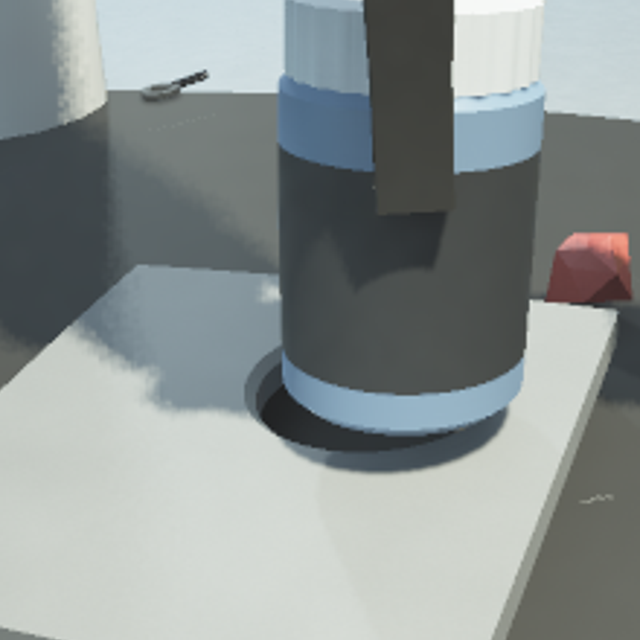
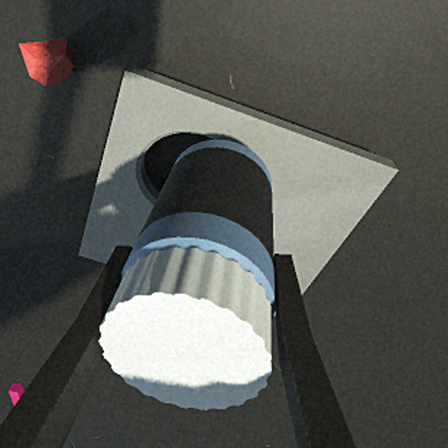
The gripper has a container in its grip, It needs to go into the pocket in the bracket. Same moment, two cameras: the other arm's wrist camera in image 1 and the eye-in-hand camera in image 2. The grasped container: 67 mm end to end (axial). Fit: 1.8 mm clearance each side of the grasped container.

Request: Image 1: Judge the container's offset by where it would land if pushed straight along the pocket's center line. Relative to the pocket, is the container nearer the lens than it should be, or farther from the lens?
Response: Nearer
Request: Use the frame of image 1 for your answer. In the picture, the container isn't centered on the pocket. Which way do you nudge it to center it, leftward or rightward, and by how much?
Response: Leftward, 5 mm
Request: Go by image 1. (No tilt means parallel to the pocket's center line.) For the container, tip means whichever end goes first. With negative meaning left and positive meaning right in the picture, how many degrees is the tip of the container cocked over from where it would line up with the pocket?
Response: -4°
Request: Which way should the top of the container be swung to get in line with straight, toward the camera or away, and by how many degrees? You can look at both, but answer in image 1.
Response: Toward the camera, 3°
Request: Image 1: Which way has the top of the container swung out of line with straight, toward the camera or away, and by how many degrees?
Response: Away from the camera, 3°
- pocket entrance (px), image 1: (373, 379)
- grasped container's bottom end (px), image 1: (402, 382)
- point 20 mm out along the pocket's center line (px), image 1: (367, 283)
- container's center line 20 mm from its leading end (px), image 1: (405, 275)
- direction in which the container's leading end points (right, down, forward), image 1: [-0.06, 0.81, 0.59]
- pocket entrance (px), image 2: (189, 178)
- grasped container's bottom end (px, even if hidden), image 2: (221, 181)
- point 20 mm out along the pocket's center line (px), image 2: (181, 210)
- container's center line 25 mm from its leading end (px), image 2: (212, 224)
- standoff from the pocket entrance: 8 mm
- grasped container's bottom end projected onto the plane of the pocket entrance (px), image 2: (222, 170)
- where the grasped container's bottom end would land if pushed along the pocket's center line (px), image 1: (404, 419)
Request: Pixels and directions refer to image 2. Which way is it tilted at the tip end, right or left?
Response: right
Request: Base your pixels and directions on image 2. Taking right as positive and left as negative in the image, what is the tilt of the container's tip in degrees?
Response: 4°
